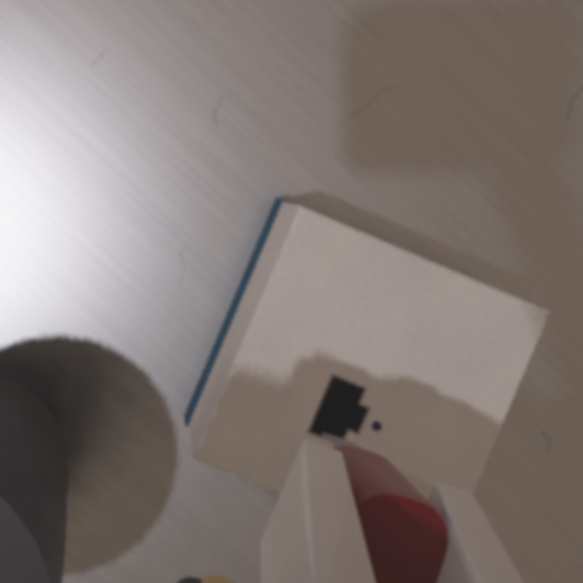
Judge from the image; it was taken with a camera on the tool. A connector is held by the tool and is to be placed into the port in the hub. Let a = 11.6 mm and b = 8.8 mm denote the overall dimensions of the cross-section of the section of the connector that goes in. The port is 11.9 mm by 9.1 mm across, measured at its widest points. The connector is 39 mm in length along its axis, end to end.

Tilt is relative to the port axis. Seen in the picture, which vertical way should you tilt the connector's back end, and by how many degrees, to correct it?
Down, 2.1°

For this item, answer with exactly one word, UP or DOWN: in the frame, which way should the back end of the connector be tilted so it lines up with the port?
DOWN

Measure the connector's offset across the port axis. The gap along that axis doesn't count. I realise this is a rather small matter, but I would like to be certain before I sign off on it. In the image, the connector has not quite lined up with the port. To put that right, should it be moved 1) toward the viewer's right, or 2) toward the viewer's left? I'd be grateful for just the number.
1

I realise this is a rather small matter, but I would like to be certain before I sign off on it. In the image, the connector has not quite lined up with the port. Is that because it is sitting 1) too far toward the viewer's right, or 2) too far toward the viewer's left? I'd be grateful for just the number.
2

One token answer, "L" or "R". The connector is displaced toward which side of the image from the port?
L

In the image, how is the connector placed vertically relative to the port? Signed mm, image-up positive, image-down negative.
-5.7 mm

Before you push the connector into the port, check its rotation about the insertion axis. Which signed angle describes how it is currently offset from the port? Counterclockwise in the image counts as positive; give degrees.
+4.0°
